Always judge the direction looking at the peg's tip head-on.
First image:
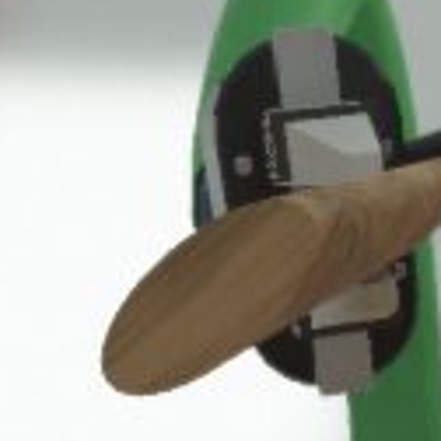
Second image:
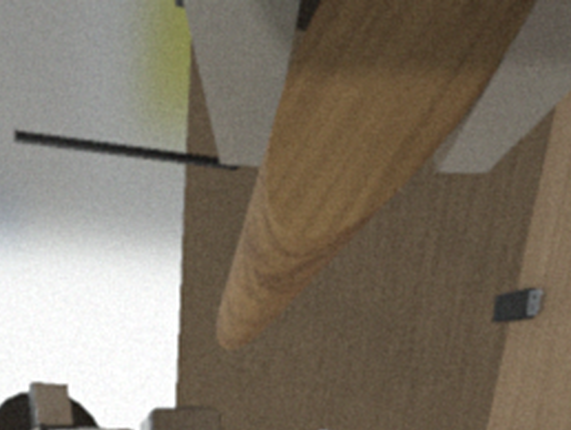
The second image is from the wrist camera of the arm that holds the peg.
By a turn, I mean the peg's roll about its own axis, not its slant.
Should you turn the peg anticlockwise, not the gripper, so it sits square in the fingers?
no
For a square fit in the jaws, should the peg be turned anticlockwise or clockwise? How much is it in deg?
clockwise, 31 degrees
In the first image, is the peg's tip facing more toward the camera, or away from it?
toward
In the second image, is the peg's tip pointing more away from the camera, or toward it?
away
